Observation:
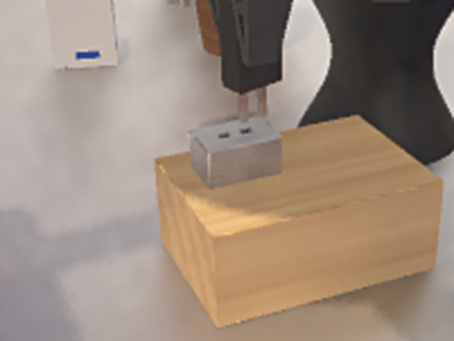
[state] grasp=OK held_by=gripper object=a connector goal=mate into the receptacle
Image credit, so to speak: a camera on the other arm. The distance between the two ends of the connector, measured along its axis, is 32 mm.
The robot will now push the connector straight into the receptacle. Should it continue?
Not yet. Turn the connector 14 degrees clockwise, as seen from its top. Shift the connector 3.9 mm to the left and 2.4 mm toward the viewer. Then slide it straight in.

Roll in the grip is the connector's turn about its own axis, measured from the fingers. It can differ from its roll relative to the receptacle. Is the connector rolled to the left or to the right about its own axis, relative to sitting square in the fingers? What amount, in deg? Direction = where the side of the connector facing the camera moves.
Can't tell exactly from this view: probably between 8 degrees right and 43 degrees right. A closer look or another angle would help.

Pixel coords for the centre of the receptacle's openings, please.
(234, 132)

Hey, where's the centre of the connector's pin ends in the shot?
(252, 118)

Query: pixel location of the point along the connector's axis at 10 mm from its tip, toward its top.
(251, 74)

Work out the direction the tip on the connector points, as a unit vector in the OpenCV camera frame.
[0.04, 0.84, 0.54]

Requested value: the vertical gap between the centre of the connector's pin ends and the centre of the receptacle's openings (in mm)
2.1

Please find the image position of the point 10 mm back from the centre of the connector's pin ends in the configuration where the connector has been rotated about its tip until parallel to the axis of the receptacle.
(252, 74)

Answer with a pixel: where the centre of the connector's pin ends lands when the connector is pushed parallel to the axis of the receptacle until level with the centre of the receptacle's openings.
(253, 127)
